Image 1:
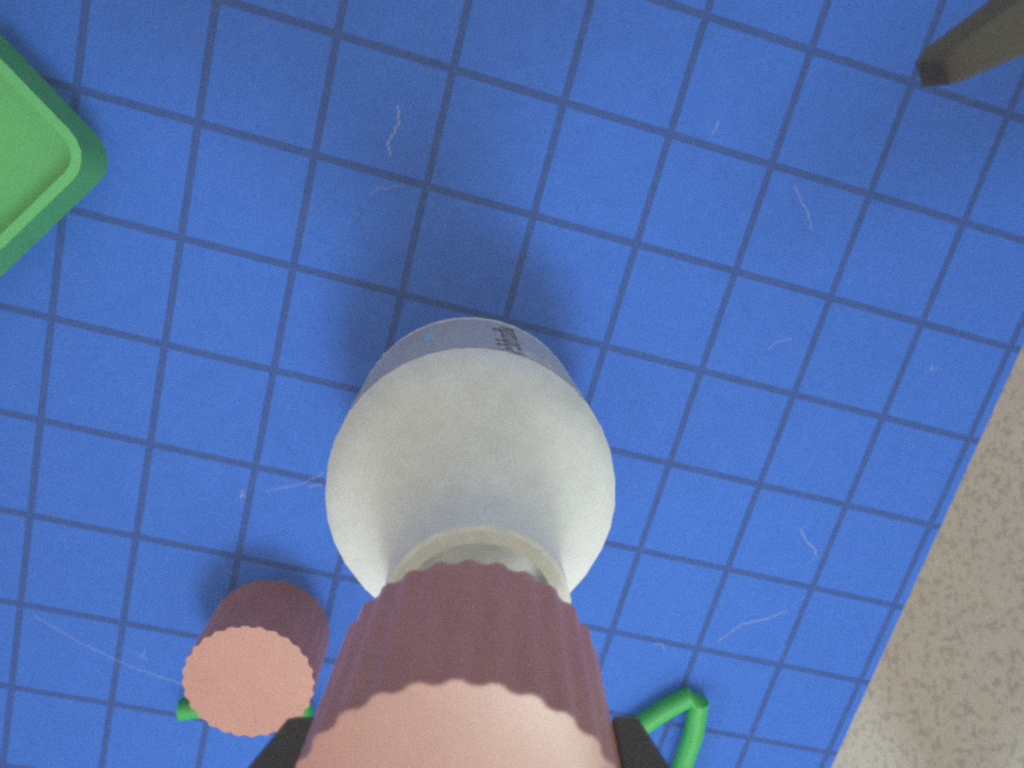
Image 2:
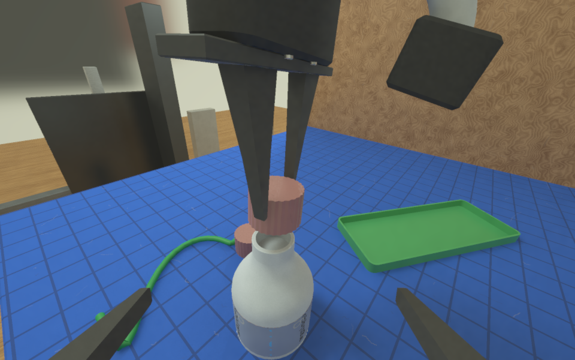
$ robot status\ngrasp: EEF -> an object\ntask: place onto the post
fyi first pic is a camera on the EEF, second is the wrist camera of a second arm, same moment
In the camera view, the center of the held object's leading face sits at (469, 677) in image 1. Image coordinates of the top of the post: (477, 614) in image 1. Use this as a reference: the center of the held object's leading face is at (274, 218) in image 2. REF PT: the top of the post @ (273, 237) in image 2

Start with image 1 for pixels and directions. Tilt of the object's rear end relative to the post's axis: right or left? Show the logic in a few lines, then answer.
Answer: Leading end at (469, 677)
10 mm back along its center line: (465, 728)
If it were straight, that would be at (469, 728)
The difference has a component of 4.9 px left
At about 7.68 px/mm, that's 4.9 / 7.68 = 0.6 mm
Its rear end leans asin(0.6 / 10) = 3° that way, so its leading end points right
Answer: Left

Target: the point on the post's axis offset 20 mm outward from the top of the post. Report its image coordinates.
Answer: (480, 696)

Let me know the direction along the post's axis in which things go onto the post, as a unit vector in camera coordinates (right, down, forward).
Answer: [-0.06, -0.26, 0.96]

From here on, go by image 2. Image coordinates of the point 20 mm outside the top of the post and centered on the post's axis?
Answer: (273, 215)

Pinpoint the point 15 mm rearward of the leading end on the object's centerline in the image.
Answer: (275, 200)

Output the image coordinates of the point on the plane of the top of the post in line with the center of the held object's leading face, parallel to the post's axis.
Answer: (274, 235)

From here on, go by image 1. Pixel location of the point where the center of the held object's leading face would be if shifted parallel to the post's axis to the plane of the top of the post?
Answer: (467, 613)

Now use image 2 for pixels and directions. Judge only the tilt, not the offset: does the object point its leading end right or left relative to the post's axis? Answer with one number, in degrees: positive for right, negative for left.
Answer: -2

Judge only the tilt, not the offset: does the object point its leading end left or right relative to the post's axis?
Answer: Left

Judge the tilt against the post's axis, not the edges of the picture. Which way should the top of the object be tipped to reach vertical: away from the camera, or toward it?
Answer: toward

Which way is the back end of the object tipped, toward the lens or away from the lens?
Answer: Away from the lens

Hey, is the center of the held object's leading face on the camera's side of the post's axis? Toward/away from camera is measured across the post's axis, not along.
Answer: No
